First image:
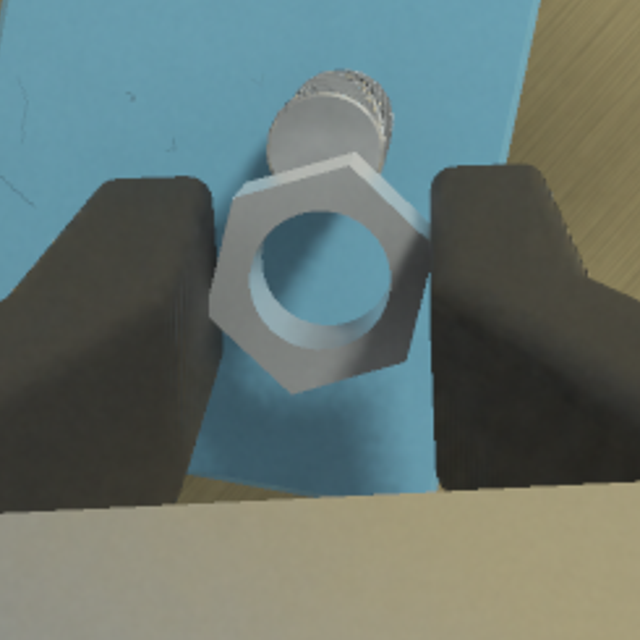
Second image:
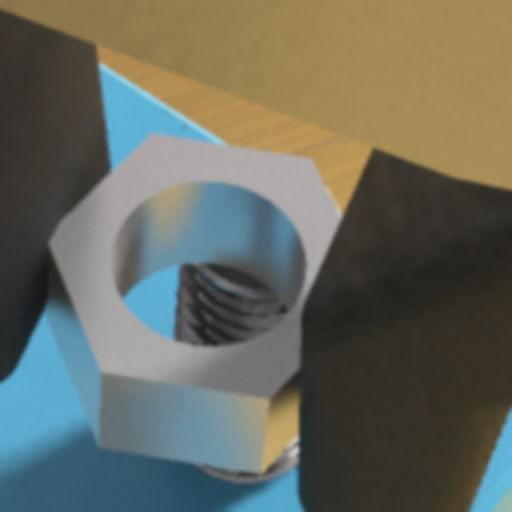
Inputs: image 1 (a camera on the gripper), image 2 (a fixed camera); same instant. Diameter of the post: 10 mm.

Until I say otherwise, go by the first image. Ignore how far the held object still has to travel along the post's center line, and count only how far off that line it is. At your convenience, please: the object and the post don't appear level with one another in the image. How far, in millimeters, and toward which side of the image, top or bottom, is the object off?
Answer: Toward the bottom, 9 mm
